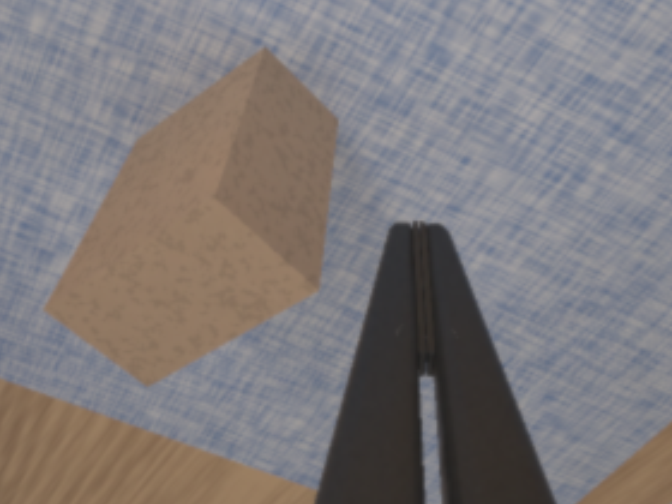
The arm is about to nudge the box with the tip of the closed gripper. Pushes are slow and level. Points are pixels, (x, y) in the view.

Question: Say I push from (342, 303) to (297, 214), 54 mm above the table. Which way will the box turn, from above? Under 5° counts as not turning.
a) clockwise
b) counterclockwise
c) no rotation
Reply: b

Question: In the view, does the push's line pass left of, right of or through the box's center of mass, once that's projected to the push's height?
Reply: Right of it

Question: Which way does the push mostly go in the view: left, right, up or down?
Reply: up
